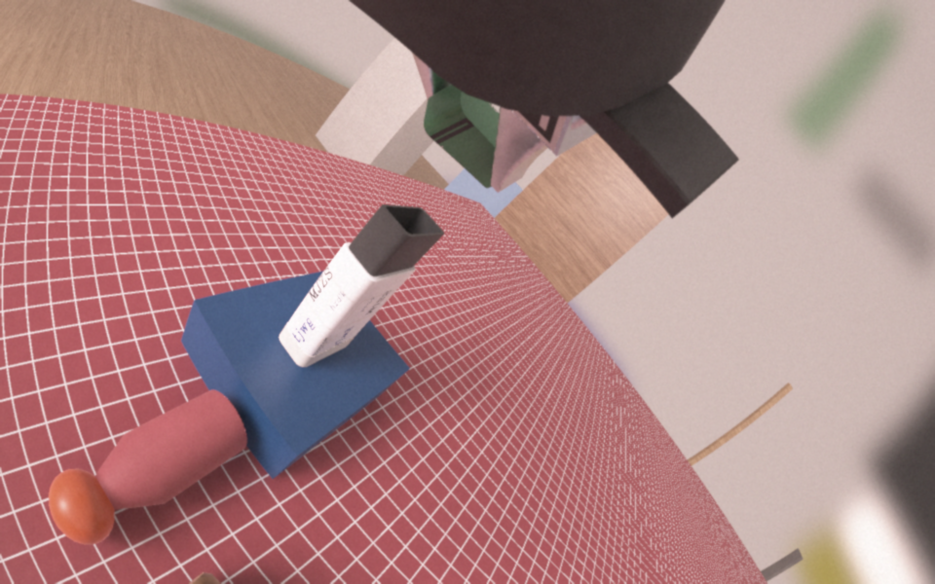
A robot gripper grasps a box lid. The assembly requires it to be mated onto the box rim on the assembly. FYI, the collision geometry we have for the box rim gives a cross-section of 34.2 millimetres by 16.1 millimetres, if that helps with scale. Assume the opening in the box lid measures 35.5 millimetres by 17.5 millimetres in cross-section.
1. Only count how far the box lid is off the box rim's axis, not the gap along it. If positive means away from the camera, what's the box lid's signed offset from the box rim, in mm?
-3.0 mm

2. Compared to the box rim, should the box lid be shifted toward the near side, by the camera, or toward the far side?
Toward the far side, 3.0 mm.

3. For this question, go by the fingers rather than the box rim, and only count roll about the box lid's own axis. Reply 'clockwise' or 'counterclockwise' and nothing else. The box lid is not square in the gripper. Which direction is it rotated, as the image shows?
clockwise

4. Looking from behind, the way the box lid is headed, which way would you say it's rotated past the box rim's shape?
Clockwise.

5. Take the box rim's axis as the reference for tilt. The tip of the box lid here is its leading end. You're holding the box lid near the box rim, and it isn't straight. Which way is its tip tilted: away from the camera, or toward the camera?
away
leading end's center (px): (460, 143)
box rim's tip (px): (415, 220)
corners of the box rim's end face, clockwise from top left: (379, 203), (422, 207), (446, 234), (407, 236)
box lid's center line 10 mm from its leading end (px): (484, 132)
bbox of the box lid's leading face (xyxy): [421, 92, 490, 192]
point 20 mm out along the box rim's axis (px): (451, 182)
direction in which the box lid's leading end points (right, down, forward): [-0.82, 0.17, 0.55]
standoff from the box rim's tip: 33.0 mm
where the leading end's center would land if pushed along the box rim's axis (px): (399, 209)
